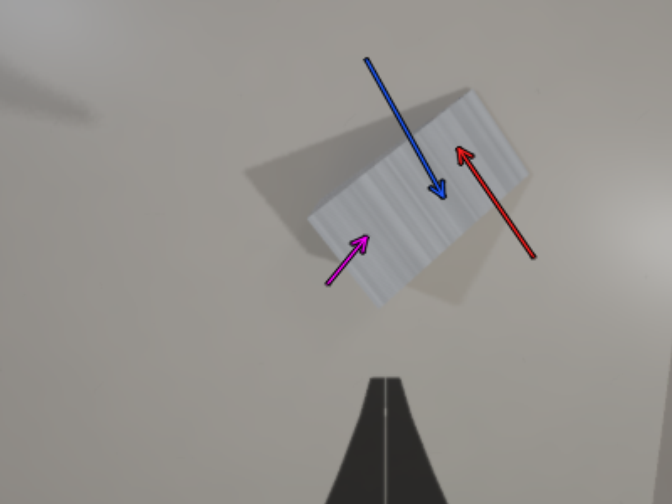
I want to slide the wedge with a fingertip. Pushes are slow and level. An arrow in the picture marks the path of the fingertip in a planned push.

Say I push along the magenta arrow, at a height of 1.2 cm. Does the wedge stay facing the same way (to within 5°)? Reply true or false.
true
